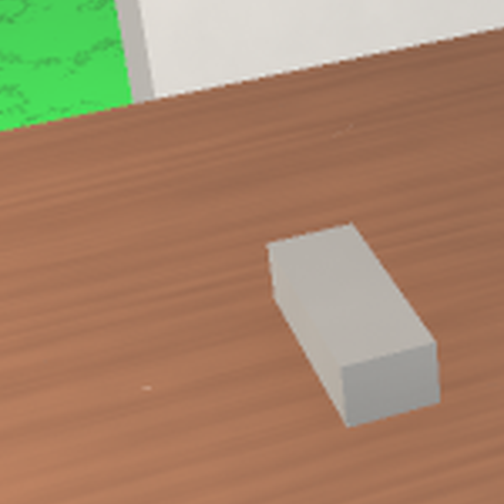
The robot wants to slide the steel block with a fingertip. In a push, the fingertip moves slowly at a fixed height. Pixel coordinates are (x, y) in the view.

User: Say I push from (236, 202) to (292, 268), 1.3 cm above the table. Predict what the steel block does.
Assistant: It slides along with almost no turn.
